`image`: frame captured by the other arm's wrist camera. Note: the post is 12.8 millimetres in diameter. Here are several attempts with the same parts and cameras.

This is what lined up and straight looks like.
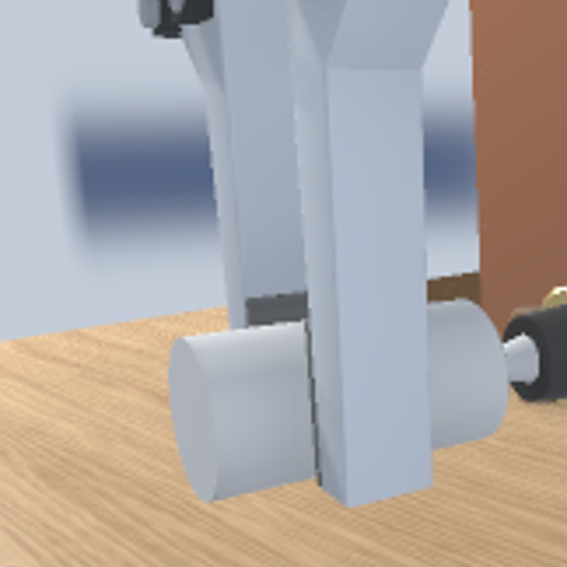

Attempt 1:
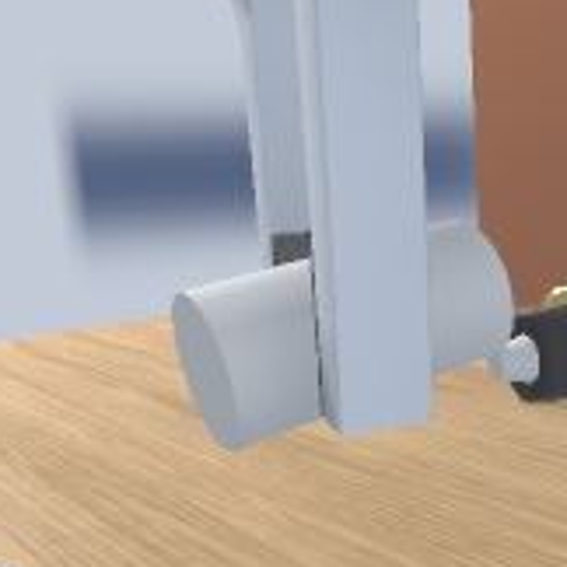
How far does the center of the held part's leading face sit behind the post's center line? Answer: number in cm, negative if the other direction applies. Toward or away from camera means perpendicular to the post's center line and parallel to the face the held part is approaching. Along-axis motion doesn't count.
-0.1
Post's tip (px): (495, 364)
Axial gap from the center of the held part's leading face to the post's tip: 0.2 cm

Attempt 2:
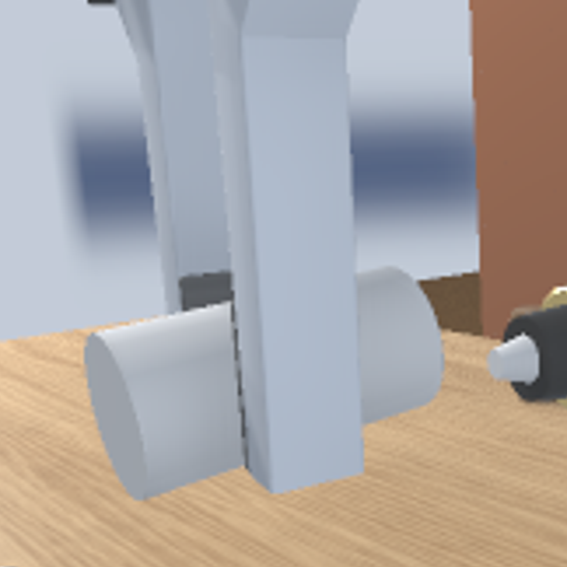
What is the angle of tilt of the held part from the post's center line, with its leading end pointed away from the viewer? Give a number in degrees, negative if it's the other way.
3
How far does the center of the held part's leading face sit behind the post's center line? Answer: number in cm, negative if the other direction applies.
0.2
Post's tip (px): (495, 364)
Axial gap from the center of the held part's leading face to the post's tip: 1.1 cm

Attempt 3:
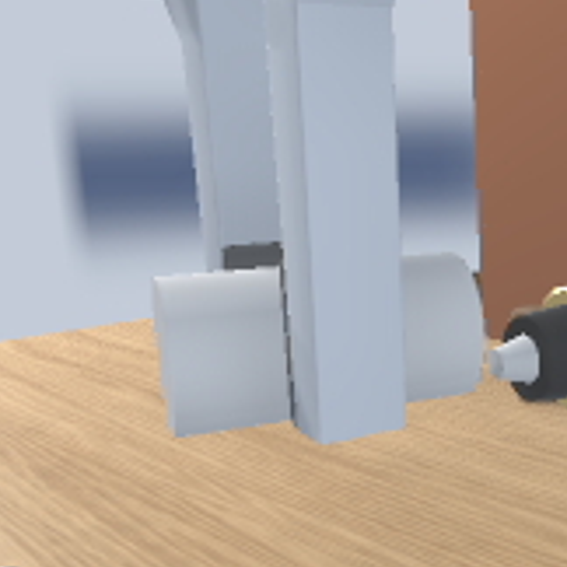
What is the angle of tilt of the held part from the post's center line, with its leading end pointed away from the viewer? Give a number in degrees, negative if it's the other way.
-9
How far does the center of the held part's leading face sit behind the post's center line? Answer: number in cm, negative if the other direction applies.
-0.1
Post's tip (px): (495, 364)
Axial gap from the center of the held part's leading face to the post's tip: 0.5 cm

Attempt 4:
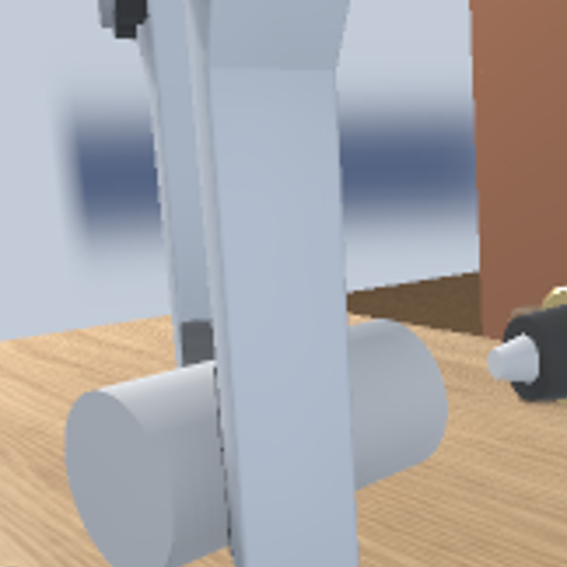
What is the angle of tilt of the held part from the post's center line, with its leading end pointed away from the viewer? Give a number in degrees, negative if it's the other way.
17
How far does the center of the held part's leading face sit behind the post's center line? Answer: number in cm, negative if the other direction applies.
-0.2
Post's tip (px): (495, 364)
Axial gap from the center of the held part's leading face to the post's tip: 1.6 cm

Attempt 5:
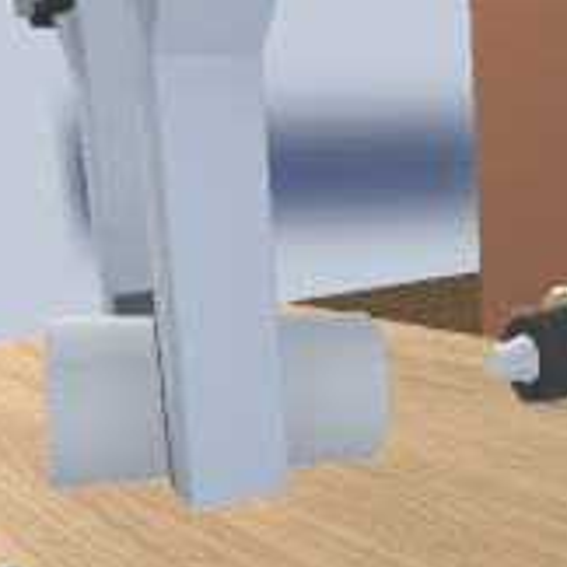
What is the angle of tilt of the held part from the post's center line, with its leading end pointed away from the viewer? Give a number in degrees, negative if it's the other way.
-4
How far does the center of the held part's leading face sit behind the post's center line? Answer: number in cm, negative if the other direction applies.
0.4
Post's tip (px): (495, 364)
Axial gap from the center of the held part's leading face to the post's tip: 1.7 cm

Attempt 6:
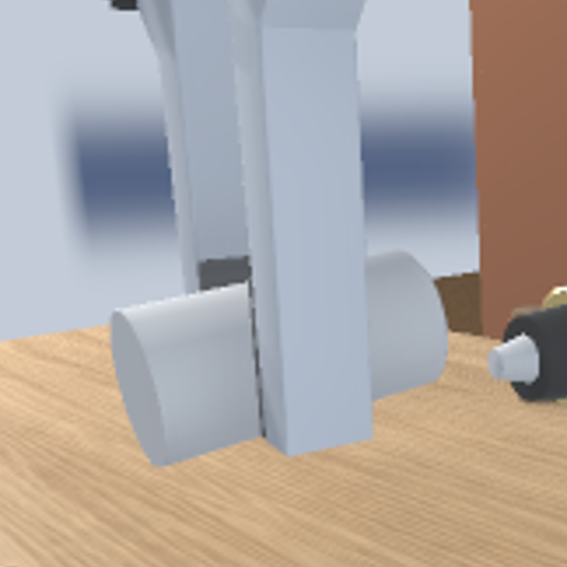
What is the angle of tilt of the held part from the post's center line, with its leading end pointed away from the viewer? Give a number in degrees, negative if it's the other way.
1
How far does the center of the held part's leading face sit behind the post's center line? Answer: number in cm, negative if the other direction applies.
0.6
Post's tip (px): (495, 364)
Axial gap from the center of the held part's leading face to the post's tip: 0.8 cm

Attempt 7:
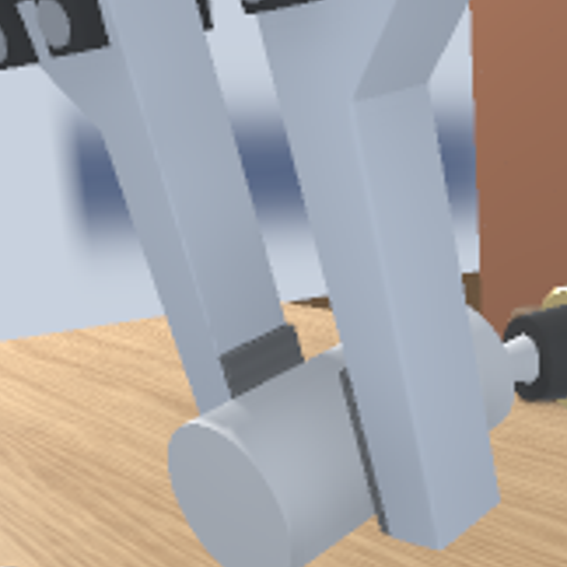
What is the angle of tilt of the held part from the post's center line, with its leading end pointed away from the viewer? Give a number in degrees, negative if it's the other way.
15
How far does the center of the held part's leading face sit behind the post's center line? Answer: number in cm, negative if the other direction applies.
-0.3
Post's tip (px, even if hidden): (495, 364)
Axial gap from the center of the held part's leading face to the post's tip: 0.7 cm
